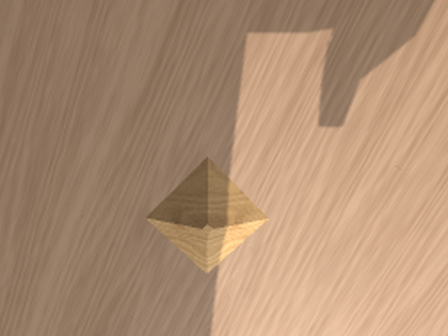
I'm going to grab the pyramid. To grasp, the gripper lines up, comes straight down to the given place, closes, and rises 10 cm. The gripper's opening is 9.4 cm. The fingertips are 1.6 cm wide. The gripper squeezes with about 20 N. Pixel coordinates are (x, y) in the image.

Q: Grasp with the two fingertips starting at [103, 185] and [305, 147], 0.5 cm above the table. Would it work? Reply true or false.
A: false
